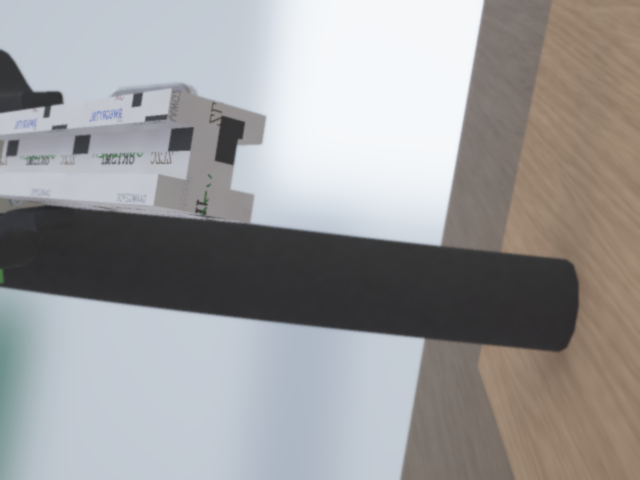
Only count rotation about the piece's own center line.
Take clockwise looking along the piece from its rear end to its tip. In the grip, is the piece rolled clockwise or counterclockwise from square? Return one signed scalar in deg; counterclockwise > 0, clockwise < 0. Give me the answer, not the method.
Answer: 15.9

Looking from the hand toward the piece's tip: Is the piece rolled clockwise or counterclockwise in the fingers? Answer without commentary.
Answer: counterclockwise
